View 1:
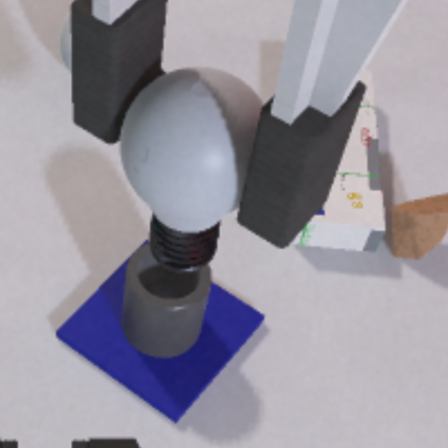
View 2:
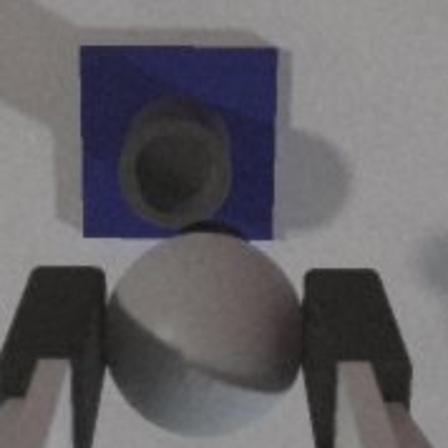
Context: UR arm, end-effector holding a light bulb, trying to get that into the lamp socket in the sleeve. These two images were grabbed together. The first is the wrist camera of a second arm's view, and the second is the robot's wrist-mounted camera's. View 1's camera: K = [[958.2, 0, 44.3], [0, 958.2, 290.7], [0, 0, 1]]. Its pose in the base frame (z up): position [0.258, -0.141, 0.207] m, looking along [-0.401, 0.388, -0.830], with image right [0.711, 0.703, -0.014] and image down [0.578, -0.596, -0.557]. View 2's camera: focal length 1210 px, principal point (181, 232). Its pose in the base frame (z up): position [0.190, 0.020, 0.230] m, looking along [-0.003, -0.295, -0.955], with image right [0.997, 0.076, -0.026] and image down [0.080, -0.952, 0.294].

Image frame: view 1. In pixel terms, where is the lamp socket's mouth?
(169, 272)
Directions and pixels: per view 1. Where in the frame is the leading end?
(182, 246)
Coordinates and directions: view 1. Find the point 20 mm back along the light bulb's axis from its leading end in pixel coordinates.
(190, 183)
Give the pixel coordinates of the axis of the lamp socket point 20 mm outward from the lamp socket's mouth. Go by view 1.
(177, 219)
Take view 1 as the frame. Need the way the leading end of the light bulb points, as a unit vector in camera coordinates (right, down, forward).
[0.04, 0.56, 0.83]
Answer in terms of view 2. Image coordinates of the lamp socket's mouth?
(174, 174)
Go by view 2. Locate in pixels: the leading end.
(209, 259)
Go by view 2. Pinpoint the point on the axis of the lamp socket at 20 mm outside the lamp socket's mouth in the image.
(170, 205)
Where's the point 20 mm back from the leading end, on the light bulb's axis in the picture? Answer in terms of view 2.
(206, 306)
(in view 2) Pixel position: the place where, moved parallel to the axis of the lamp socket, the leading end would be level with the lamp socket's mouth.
(209, 217)
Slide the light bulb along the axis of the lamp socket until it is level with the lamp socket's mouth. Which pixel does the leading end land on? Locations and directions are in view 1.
(171, 309)
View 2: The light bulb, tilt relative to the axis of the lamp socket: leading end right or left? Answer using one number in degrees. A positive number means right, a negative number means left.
1.1
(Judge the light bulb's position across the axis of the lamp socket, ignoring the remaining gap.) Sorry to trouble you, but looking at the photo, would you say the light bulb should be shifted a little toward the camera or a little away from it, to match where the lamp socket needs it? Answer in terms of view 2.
toward
